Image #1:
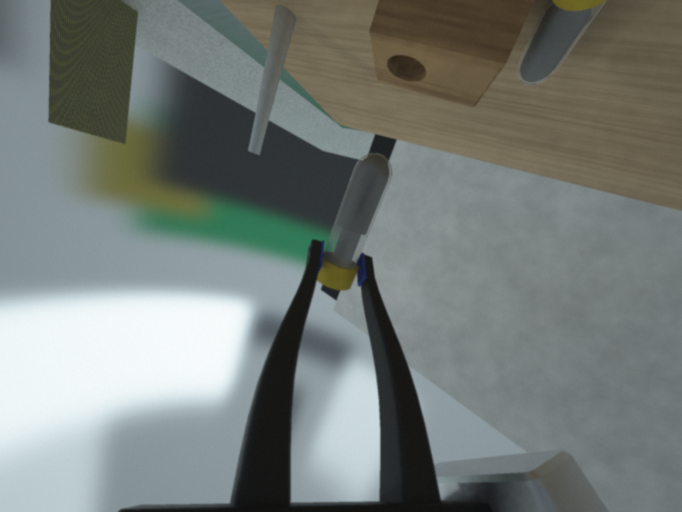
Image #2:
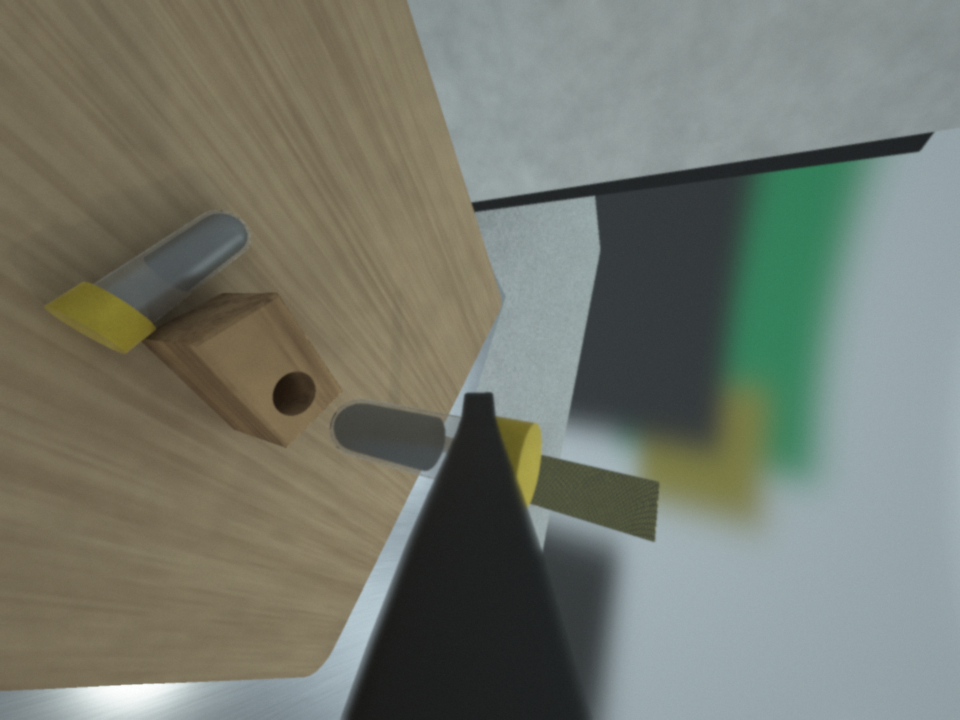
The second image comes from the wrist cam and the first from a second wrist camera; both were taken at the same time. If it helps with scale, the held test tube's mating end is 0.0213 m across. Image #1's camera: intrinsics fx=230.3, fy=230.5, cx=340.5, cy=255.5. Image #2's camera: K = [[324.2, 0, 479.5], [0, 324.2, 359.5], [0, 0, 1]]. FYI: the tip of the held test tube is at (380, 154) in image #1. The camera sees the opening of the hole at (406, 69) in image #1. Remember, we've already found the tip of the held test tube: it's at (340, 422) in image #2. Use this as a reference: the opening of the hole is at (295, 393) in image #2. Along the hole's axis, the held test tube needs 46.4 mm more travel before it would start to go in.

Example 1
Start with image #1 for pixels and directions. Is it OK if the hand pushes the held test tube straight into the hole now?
No. Tilt the held test tube's rear end 2° towards the camera, pivoting on its tip. Shift the held test tube 2.4 mm left and 11.8 mm away from the camera. Then guide it straight in.

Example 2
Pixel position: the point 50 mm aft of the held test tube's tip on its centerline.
(347, 240)

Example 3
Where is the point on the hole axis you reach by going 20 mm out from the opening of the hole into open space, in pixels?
(391, 109)

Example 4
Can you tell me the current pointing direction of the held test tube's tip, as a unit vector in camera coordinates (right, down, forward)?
[0.34, -0.89, -0.28]

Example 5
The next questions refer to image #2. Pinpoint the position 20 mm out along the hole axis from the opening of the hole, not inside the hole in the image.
(322, 399)

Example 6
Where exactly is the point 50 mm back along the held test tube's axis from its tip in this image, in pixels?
(450, 448)

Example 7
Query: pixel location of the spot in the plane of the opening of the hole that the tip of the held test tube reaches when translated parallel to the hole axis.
(270, 404)

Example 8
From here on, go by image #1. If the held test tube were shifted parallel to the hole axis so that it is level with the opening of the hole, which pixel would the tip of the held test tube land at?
(415, 57)
